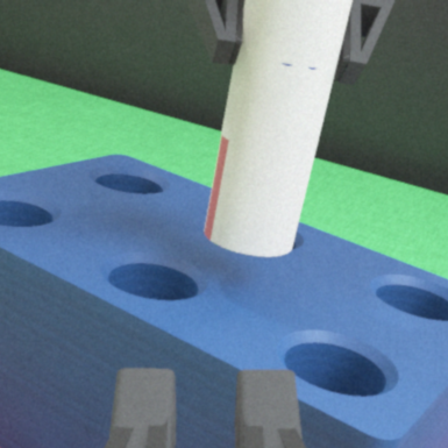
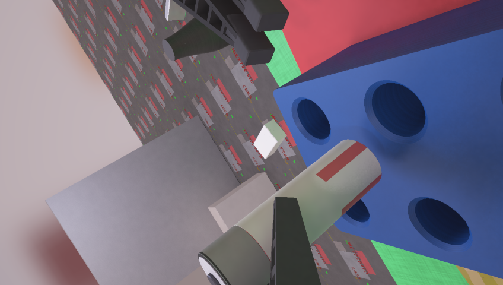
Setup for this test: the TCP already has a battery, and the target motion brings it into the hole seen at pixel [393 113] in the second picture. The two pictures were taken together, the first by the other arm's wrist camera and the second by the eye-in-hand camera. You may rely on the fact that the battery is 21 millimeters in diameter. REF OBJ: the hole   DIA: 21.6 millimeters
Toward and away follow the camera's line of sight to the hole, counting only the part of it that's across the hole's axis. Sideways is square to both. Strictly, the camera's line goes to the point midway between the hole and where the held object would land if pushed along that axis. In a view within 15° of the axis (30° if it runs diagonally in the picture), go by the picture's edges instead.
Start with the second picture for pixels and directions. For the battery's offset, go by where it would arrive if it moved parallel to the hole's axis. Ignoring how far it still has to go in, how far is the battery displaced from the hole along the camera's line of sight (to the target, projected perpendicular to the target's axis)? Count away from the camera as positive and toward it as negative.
+19.6 mm

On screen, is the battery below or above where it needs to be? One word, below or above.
below
